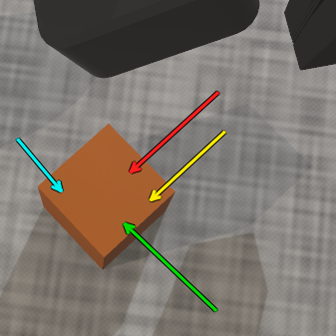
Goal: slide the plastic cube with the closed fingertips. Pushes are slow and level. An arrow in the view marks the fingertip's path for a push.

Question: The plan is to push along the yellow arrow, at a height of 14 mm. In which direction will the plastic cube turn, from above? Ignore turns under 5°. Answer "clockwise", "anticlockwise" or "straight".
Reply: clockwise
